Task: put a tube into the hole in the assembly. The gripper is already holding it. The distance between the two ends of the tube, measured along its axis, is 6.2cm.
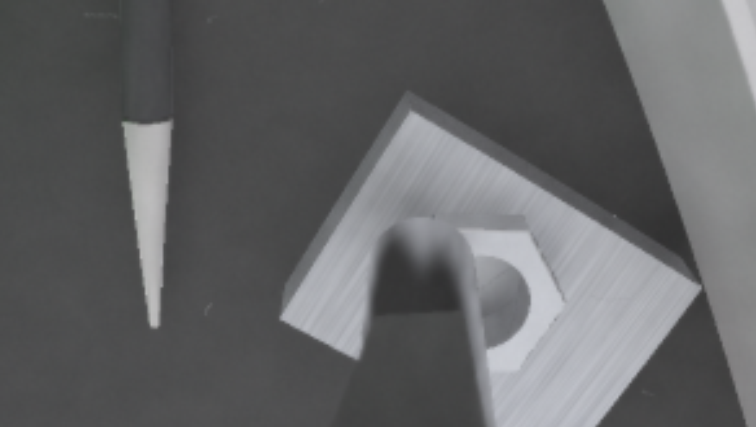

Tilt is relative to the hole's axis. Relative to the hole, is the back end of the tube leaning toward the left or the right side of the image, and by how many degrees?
Toward the left side, 3 degrees

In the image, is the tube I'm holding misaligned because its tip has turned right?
Yes

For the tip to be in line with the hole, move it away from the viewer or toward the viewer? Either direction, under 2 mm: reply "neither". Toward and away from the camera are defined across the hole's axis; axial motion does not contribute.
away

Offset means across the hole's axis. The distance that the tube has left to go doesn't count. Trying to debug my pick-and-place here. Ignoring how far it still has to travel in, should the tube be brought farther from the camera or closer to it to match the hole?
Farther

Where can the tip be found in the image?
[421, 267]

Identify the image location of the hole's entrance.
[478, 303]

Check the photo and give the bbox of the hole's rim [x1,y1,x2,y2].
[426, 255, 530, 350]

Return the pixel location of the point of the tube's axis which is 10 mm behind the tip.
[422, 293]

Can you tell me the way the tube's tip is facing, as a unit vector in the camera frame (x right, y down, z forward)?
[0.04, -0.40, 0.91]

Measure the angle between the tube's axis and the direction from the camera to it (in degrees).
24

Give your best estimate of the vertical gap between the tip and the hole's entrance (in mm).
5.5

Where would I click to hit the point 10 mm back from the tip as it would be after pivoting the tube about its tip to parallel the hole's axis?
[425, 292]

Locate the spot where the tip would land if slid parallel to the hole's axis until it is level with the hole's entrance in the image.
[419, 254]
